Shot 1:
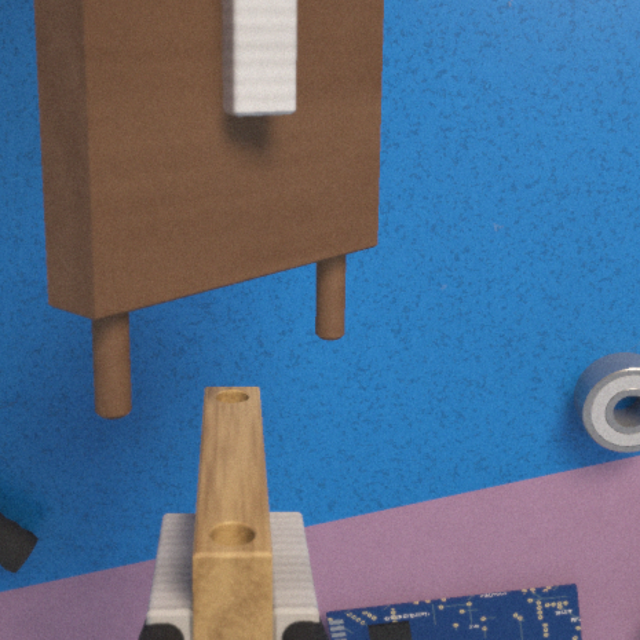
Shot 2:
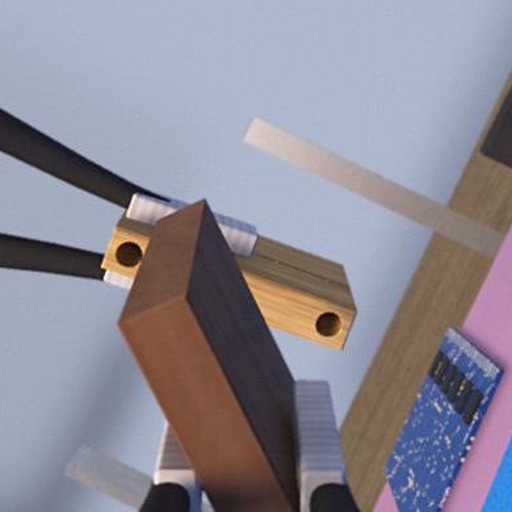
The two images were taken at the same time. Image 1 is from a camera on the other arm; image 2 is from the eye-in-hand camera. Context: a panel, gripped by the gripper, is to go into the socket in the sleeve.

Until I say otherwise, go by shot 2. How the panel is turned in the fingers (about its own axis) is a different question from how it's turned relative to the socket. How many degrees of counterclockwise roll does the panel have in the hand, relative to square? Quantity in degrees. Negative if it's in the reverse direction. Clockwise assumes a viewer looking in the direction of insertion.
26

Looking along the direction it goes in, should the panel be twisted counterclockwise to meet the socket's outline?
Yes.

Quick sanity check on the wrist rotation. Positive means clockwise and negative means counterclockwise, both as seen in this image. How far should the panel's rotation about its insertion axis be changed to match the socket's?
-45°

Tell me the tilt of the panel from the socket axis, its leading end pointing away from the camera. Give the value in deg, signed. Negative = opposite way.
0

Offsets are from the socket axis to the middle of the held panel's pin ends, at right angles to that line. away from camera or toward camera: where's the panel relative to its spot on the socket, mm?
away from camera, 1.5 mm

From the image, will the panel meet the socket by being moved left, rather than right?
Yes

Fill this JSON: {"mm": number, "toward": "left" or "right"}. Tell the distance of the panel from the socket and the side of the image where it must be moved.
{"mm": 3.9, "toward": "left"}

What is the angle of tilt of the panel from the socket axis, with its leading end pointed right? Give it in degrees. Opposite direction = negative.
-1

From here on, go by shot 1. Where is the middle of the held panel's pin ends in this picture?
(233, 371)

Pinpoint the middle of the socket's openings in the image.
(232, 454)

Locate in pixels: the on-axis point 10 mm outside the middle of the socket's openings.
(232, 386)

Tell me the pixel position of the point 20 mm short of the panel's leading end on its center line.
(232, 232)

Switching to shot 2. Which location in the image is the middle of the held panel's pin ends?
(248, 316)

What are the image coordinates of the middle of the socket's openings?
(230, 290)

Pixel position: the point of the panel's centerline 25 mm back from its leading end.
(248, 369)

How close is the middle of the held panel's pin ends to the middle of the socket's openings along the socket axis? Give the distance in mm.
10.6 mm

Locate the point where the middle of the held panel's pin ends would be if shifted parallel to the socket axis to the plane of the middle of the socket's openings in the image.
(248, 298)

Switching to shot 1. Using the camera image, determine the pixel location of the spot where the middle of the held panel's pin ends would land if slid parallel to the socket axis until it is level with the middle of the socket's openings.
(234, 441)
